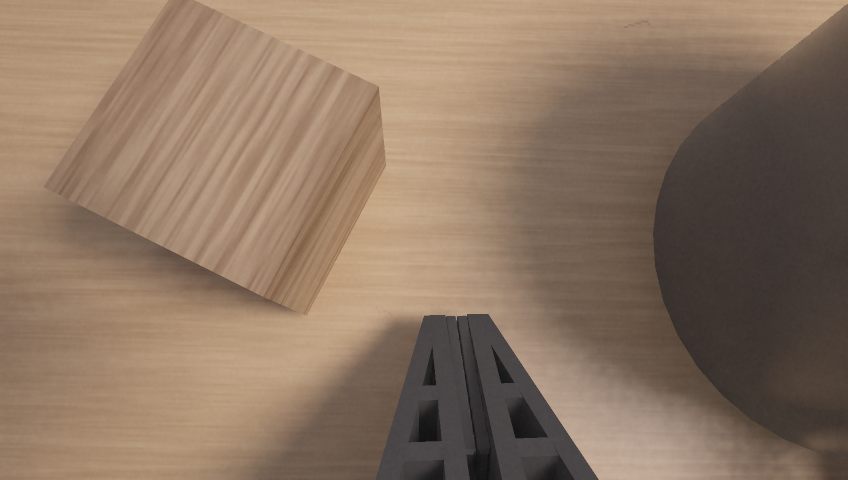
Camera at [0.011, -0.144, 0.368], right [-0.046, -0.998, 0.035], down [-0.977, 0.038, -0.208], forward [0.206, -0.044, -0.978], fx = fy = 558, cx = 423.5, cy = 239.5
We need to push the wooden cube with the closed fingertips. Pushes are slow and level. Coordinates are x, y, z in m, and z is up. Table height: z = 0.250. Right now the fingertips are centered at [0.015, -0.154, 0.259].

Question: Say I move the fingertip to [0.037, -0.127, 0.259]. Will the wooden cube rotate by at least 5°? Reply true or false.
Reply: false
